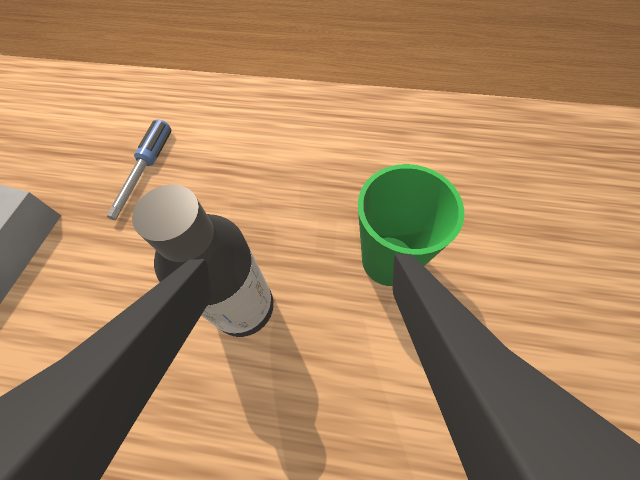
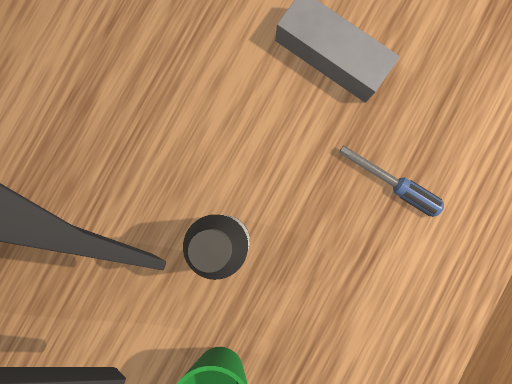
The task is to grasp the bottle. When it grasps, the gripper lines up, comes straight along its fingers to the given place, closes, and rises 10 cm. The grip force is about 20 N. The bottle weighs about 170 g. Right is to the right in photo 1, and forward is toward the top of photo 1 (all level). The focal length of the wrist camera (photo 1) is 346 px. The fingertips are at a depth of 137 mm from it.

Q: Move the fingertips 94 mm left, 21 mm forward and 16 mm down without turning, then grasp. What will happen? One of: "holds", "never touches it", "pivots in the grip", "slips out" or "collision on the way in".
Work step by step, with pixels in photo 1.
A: Open fingertips: [30, 249] and [183, 245]
Their height above the table: 127 mm
Way in: a finger hits the bottle at [165, 243].
Answer: collision on the way in
